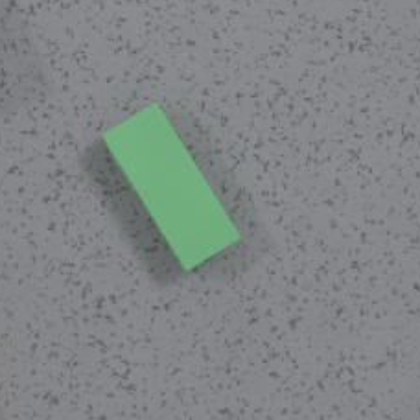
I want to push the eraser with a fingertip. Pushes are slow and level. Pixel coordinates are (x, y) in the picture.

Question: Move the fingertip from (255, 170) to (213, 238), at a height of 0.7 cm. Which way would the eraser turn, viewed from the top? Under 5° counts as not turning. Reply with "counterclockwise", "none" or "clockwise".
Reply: clockwise
